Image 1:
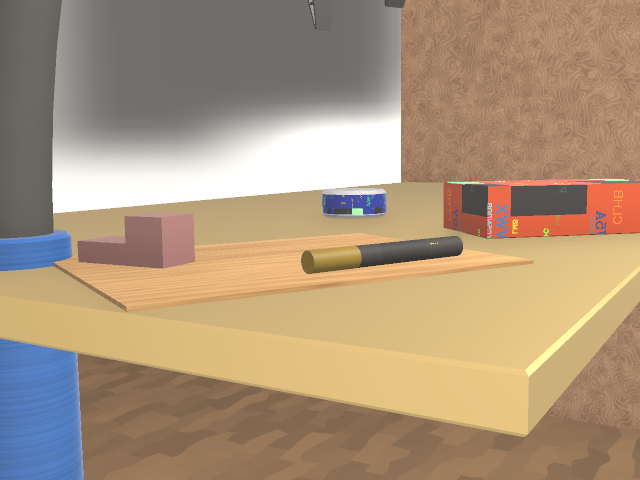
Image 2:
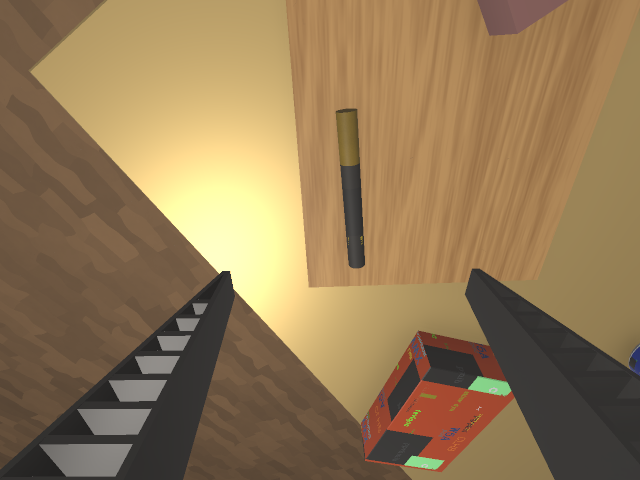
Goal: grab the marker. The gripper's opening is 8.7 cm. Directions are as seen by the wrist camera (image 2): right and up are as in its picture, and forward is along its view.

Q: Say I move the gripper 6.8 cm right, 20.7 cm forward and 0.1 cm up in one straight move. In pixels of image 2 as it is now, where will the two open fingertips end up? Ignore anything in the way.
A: (354, 255) and (441, 254)

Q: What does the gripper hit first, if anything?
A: The marker

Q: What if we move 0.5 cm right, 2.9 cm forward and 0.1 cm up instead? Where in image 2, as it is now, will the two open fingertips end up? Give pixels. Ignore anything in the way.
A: (261, 272) and (451, 270)

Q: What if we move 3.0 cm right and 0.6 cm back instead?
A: (312, 286) and (562, 284)
